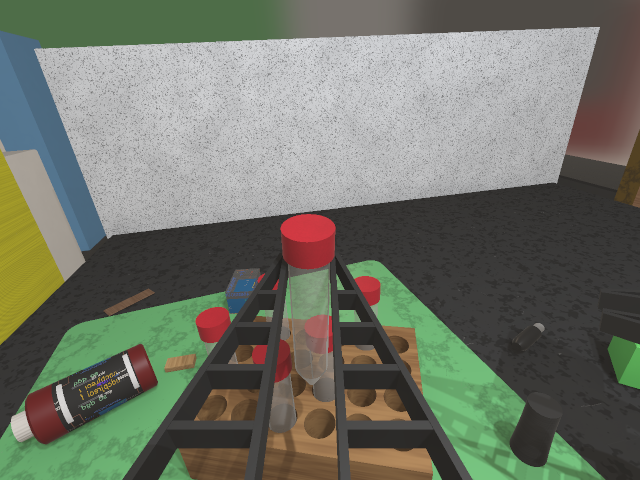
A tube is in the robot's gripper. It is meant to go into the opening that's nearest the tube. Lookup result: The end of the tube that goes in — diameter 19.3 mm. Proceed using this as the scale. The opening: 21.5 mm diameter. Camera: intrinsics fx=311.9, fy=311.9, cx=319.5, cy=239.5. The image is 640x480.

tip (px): [311, 381]
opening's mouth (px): [319, 422]
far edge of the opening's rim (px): [318, 408]
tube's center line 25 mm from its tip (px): [311, 355]
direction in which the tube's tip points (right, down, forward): [0.00, 0.84, 0.55]
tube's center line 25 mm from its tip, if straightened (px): [308, 350]
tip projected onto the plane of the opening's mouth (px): [316, 425]
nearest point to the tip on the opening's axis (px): [315, 379]
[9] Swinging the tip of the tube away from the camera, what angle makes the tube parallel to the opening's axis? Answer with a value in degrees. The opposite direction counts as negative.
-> -8
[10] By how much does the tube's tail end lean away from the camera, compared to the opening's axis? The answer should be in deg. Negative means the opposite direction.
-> -8
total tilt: 8 degrees
